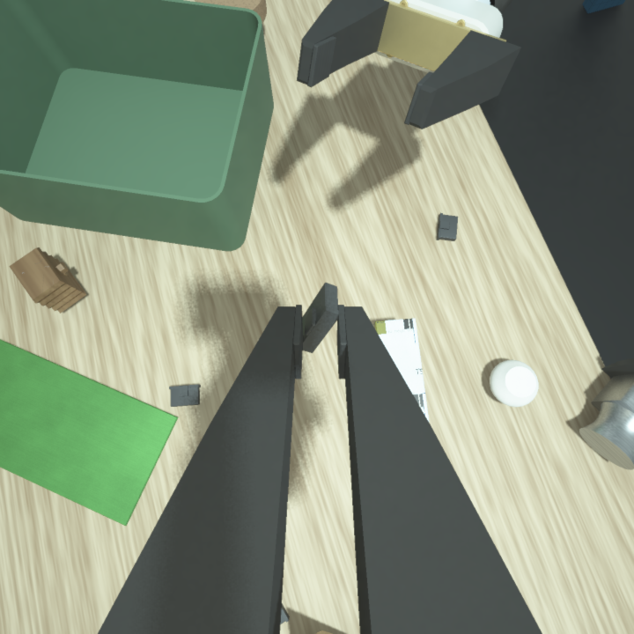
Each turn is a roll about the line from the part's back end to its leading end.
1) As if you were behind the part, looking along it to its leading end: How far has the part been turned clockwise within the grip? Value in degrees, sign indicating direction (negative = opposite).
26
